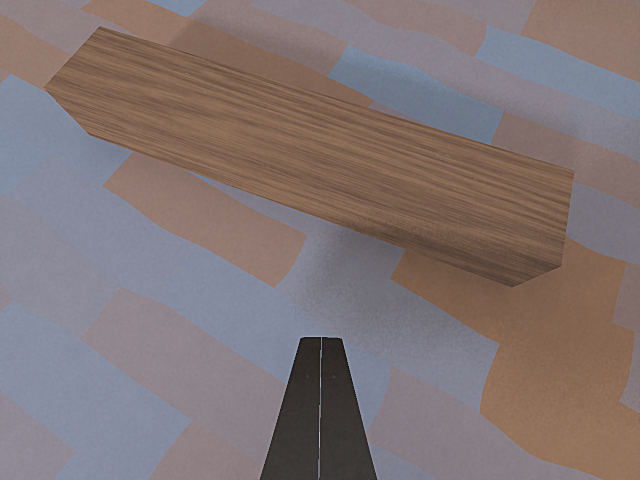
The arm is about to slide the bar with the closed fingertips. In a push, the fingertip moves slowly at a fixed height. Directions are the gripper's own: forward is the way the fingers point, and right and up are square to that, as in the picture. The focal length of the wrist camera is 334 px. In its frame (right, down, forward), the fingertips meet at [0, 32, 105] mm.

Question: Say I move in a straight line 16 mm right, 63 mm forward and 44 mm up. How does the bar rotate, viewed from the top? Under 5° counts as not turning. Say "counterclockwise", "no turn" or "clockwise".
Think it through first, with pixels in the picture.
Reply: The push goes from [321, 342] to [365, 143].
In the picture, it goes mostly up.
The center of mass is at [295, 150]. Projected to the push's height, it's at [294, 135].
The push's line passes right of the center of mass.
Pushing up, right of the center of mass, turns it counterclockwise.
Answer: counterclockwise

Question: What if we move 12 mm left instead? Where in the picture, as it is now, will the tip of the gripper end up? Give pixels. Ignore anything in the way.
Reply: [283, 341]
